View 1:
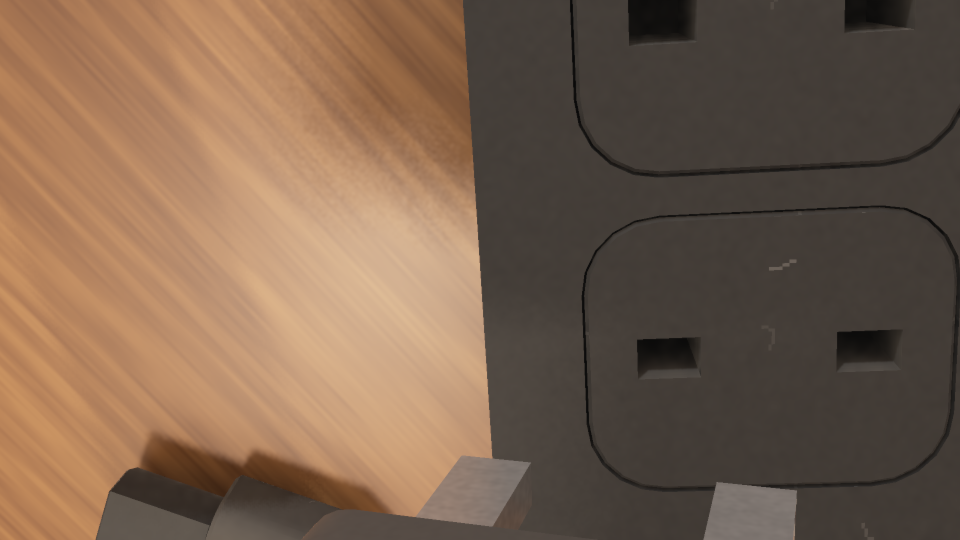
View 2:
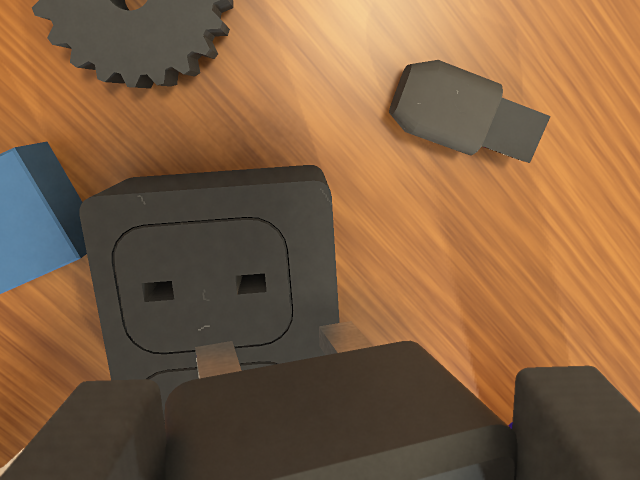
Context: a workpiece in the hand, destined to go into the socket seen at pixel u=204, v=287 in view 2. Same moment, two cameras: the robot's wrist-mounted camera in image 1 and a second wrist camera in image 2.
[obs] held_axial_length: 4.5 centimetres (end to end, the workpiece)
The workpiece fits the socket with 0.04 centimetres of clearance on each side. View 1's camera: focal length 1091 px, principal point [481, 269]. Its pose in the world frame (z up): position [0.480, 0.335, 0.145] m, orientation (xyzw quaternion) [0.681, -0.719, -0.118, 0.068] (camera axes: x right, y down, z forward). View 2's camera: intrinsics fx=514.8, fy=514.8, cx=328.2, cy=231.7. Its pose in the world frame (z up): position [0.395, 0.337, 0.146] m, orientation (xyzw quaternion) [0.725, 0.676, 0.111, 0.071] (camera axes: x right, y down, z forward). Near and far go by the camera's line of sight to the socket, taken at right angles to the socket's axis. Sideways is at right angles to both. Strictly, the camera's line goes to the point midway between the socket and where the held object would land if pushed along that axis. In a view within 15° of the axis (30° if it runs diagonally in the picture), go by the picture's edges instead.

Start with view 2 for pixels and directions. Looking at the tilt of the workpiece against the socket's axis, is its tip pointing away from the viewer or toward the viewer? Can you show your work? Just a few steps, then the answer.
Tip at [276, 342]
30 mm back along its center line: [326, 443]
If it were straight, that would be at [268, 454]
The difference has a component of 17.8 px toward the viewer
At about 7.03 px/mm, that's 17.8 / 7.03 = 2.5 mm
Its tail end leans asin(2.5 / 30) = 5° that way, so its tip points away from the viewer
=> Away
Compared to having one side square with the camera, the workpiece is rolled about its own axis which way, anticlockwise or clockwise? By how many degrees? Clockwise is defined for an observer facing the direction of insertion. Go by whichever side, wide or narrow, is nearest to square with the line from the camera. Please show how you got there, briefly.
Across its tip, its midline runs from [196, 356] to [350, 329]
Square to the camera, that would run from [203, 380] to [345, 306]
So it's rolled about 20° clockwise
=> Clockwise, 20°
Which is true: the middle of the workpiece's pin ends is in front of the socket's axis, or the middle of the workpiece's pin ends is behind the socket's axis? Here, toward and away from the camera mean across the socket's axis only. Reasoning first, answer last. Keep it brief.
View 2: tip at [276, 342], socket at [204, 287]
View 1: tip at [622, 491], socket at [768, 354]
Let g be the gap along the axis, d the offset away from view 2's camera, and s the offset to the right in view 2
s ≈ 17.0 mm
In view 2 it looks 3.9 mm out along the axis: 0.39 g + 0.91 d - 0.16 s = 3.9
In view 1 it looks 4.5 mm out along the axis: 0.38 g - 0.62 d - 0.68 s = 4.5
Solving: g = 31.9 mm, d = -6.4 mm
=> In front
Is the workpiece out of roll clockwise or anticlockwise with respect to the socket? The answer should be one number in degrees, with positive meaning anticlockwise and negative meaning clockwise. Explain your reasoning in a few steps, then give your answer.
Across its tip, its midline runs from [196, 356] to [350, 329]
Matched to the socket, that would run from [196, 358] to [350, 327]
So it's rolled about 2° clockwise
=> -2
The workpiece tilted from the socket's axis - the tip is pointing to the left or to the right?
Left
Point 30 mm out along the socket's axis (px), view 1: [835, 473]
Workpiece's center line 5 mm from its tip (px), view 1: [611, 519]
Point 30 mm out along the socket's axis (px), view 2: [177, 346]
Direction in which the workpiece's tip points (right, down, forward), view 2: [-0.30, -0.23, 0.93]
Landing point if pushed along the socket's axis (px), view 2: [280, 281]
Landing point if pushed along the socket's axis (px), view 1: [605, 361]
